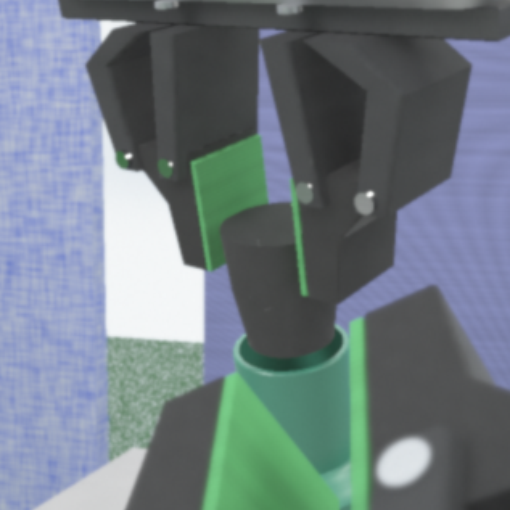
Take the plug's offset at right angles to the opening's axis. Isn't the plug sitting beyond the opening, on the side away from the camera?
No
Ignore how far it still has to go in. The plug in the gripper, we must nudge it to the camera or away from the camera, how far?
Away from the camera, 5 mm.
